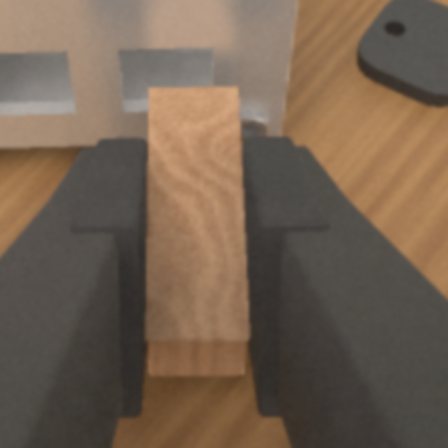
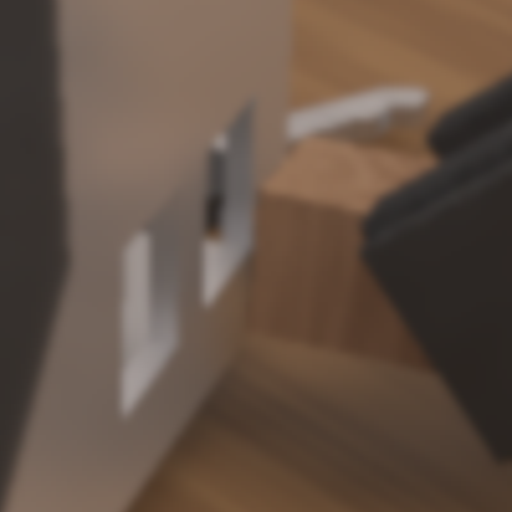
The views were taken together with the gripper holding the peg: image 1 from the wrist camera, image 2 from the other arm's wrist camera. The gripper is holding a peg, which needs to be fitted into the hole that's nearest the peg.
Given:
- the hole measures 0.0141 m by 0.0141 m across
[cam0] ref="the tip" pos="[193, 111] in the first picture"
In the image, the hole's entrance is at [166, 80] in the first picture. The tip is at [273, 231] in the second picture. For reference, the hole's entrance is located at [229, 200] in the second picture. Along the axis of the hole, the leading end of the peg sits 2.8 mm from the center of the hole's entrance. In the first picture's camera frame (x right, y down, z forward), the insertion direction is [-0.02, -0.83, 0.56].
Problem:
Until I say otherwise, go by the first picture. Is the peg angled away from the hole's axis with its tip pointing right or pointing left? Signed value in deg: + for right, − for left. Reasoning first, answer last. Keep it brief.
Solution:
Tip at [193, 111]
30 mm back along its center line: [196, 288]
If it were straight, that would be at [200, 280]
The difference has a component of 5.0 px left
At about 7.26 px/mm, that's 5.0 / 7.26 = 0.7 mm
Its back end leans asin(0.7 / 30) = 1° that way, so its tip points right
Answer: 1

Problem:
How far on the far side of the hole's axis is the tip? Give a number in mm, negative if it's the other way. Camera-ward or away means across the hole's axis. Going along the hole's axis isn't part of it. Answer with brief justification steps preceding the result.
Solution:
The first picture: tip at [193, 111], hole at [166, 80]
The second picture: tip at [273, 231], hole at [229, 200]
Let g be the gap along the axis, d the offset away from the first picture's camera, and s the offset to the right in the first picture
s ≈ 3.9 mm
In the first picture it looks 4.8 mm out along the axis: 0.75 g + 0.67 d - 0.01 s = 4.8
In the second picture it looks 2.2 mm across the axis (down is positive): 0.91 d - 0.41 s = 2.2
Solving: g = 2.7 mm, d = 4.2 mm
Answer: 4.2

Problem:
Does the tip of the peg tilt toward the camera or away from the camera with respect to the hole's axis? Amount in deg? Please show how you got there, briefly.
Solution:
Tip at [193, 111]
30 mm back along its center line: [196, 288]
If it were straight, that would be at [200, 280]
The difference has a component of 7.9 px away from the camera
At about 3.59 px/mm, that's 7.9 / 3.59 = 2.2 mm
Its back end leans asin(2.2 / 30) = 4° that way, so its tip points toward the camera
Answer: toward, 4°

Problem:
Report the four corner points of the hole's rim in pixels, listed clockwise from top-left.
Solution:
[117, 49], [213, 47], [211, 109], [123, 111]

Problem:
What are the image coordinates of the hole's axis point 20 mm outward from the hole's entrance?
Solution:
[169, 187]

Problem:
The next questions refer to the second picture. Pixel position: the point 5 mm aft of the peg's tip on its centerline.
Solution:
[329, 243]

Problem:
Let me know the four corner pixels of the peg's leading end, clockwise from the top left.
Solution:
[303, 134], [288, 272], [243, 331], [257, 188]

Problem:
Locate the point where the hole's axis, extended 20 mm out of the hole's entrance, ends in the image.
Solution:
[459, 230]

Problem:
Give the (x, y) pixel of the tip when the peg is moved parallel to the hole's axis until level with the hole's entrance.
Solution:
[242, 227]

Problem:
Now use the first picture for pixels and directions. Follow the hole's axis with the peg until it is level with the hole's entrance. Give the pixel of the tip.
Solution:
[192, 97]
